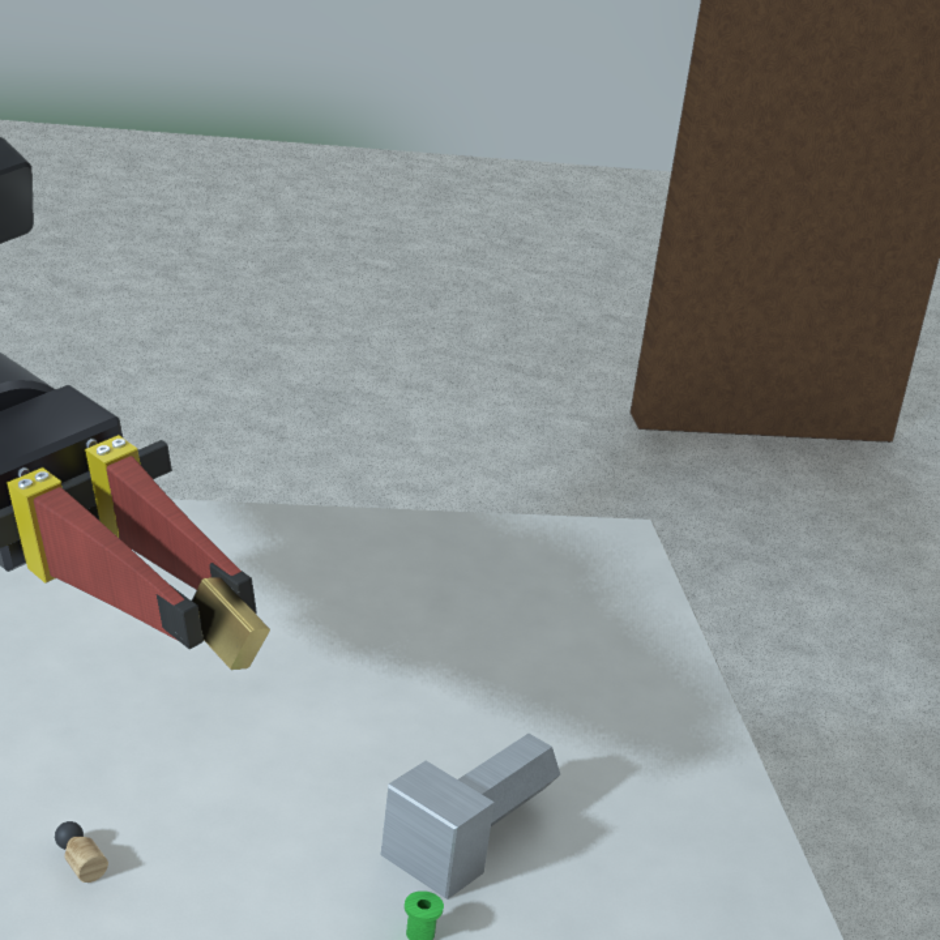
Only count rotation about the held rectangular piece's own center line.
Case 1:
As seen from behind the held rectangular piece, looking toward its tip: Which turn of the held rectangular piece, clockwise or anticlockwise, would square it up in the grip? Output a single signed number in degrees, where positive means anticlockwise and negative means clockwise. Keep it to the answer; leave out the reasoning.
-30.4

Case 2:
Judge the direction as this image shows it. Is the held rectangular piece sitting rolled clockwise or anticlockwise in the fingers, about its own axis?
Clockwise

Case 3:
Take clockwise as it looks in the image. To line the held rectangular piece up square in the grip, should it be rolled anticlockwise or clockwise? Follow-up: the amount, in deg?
Anticlockwise, 30.4 degrees
